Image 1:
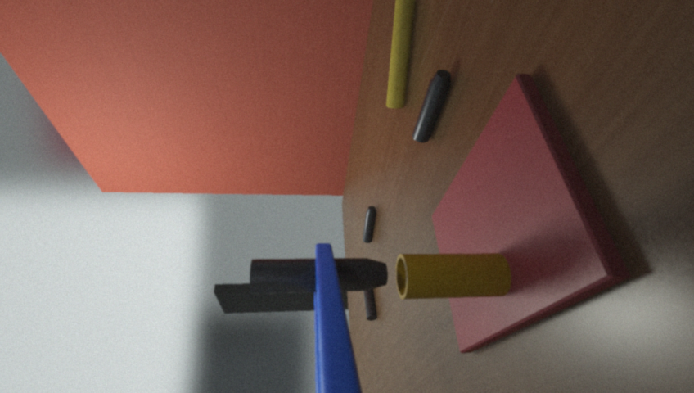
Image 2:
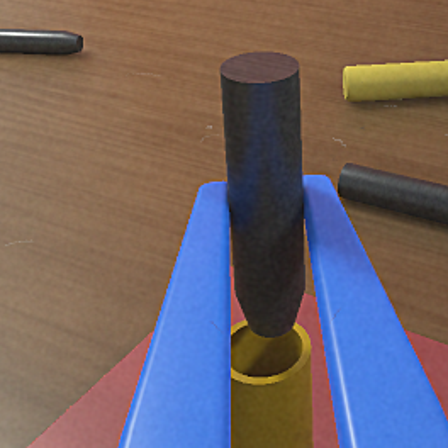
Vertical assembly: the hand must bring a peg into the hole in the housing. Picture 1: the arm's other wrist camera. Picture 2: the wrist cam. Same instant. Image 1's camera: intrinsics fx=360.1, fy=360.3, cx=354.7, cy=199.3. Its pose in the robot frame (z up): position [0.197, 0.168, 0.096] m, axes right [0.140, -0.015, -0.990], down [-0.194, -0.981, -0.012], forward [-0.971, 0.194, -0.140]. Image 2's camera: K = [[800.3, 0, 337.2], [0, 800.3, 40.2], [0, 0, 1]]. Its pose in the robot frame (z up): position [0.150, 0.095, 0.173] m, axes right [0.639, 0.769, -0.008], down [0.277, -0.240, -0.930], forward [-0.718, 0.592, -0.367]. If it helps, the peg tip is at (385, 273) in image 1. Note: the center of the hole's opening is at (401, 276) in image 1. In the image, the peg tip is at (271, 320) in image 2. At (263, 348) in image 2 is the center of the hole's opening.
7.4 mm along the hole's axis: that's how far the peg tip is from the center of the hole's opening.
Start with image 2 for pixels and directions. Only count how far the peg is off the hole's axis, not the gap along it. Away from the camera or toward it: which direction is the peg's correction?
Away from the camera.
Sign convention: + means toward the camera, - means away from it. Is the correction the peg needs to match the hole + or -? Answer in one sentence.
The correction is -.
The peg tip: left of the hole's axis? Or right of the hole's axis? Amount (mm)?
Right, 1.9 mm
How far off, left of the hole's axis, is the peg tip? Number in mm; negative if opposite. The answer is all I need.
-1.9
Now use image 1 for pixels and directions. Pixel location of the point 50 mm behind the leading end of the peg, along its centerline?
(266, 275)
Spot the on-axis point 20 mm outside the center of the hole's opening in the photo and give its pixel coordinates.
(355, 277)
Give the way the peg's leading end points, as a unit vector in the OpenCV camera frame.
[0.99, 0.01, 0.14]
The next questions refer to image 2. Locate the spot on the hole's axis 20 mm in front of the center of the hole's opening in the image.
(259, 267)
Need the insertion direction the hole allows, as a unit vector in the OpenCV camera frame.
[0.01, 0.93, 0.37]
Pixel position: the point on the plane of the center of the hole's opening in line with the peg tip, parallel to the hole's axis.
(273, 349)
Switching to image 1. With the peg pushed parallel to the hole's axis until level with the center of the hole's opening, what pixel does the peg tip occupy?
(402, 273)
